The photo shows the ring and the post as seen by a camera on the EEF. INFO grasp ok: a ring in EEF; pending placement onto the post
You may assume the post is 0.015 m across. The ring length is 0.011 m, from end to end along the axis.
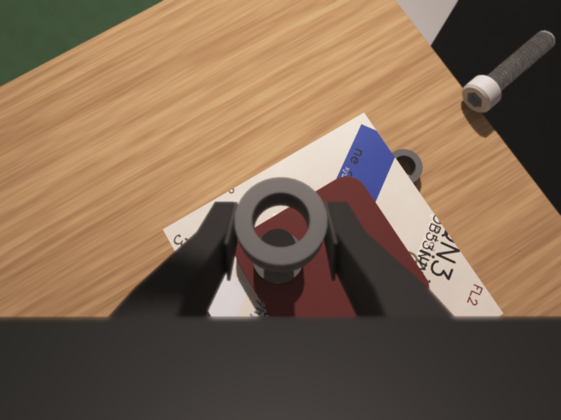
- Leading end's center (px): [280, 230]
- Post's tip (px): [277, 247]
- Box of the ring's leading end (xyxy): [238, 191, 323, 272]
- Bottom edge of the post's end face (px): [277, 266]
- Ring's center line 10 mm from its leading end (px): [280, 219]
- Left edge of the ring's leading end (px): [238, 230]
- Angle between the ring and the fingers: 46 degrees
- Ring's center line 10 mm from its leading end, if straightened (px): [280, 225]
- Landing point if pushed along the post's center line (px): [280, 245]
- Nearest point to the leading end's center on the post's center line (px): [276, 233]

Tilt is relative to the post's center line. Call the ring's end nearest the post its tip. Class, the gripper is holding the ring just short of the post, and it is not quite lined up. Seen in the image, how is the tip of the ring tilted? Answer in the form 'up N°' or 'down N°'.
down 9°

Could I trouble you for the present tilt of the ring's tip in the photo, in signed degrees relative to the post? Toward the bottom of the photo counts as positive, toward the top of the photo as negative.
+9°

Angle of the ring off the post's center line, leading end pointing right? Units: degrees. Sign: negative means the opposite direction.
0
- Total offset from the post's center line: 1.6 mm
